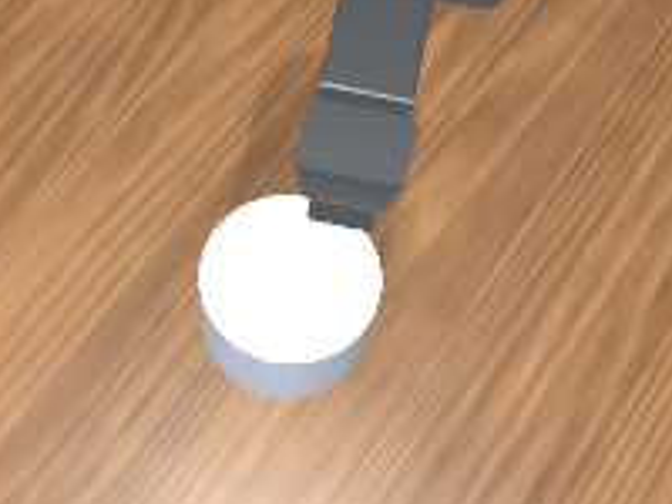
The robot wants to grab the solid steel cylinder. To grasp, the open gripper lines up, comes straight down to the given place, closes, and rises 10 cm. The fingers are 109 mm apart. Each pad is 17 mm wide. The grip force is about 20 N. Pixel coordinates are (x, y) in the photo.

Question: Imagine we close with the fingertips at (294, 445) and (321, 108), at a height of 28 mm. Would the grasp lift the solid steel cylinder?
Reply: Yes.
